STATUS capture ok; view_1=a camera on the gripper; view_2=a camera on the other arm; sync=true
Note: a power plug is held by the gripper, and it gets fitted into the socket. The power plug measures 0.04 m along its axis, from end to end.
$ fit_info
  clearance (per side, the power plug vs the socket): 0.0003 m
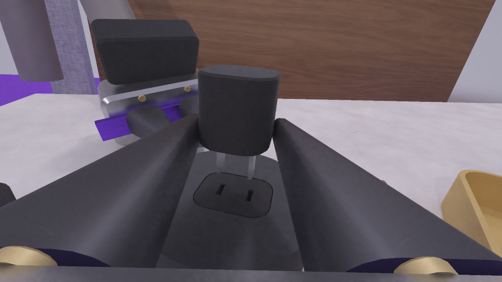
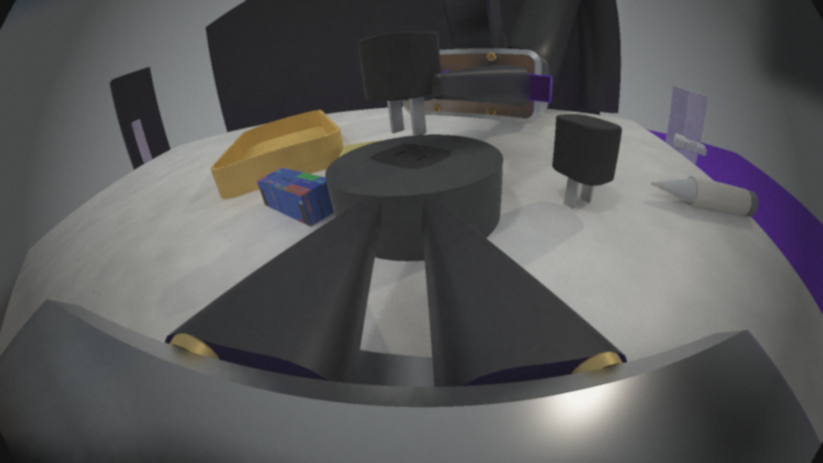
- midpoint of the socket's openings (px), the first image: (234, 191)
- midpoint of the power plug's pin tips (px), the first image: (235, 173)
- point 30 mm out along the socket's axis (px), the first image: (239, 125)
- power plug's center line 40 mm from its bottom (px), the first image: (242, 70)
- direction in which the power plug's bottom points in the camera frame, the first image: [-0.08, 0.90, 0.42]
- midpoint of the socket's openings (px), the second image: (410, 154)
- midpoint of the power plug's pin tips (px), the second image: (408, 133)
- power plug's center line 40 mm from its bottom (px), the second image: (398, 35)
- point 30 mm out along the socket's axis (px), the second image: (402, 83)
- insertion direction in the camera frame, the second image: [0.10, 0.83, 0.54]
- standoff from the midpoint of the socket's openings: 9 mm
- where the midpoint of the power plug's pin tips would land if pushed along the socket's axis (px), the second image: (410, 155)
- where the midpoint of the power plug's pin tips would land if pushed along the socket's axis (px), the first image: (234, 191)
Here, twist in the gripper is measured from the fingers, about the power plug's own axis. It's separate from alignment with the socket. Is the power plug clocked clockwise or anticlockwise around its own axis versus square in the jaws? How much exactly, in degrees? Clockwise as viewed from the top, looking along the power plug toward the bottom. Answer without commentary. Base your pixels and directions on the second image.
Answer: clockwise, 13.6°
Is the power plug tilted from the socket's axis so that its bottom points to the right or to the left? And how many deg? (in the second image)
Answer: left, 0.2°
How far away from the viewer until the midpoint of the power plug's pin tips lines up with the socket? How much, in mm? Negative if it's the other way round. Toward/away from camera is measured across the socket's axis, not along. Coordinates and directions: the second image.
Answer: 0
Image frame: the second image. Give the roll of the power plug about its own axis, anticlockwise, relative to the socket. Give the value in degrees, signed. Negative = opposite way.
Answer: 0.0
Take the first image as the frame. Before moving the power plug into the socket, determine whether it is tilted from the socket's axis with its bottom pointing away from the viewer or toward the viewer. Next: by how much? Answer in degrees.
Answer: away, 0.1°
